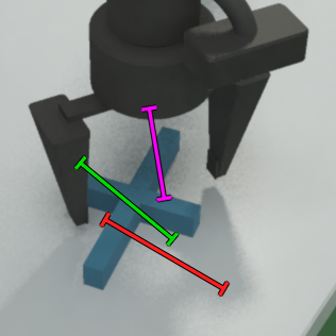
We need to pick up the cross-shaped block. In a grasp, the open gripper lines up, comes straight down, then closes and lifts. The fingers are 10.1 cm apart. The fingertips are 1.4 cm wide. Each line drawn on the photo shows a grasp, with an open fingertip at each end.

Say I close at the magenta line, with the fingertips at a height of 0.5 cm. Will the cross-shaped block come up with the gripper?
No.
